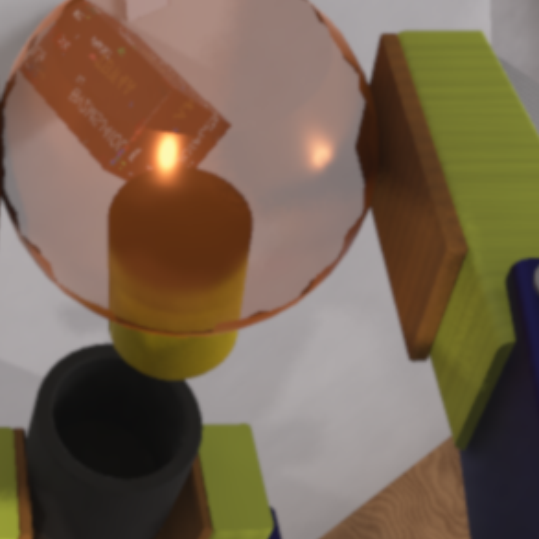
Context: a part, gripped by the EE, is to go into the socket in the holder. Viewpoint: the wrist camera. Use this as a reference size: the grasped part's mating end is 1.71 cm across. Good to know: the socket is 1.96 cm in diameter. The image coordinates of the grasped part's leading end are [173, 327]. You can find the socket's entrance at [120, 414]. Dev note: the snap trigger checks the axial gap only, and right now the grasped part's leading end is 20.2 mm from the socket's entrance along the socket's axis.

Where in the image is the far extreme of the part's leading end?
[189, 280]
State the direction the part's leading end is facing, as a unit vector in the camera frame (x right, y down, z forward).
[0.00, 0.71, 0.70]
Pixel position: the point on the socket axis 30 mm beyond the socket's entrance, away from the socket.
[165, 289]
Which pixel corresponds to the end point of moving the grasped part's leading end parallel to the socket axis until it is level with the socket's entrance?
[142, 407]
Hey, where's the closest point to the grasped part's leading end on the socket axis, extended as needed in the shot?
[149, 334]
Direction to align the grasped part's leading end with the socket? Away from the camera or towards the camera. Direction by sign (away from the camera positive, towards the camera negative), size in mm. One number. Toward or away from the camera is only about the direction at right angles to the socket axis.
-2
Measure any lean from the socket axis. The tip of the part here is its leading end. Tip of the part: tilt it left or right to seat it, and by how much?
Left by 10°
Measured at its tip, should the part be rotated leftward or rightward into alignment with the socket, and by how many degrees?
Leftward, 10°
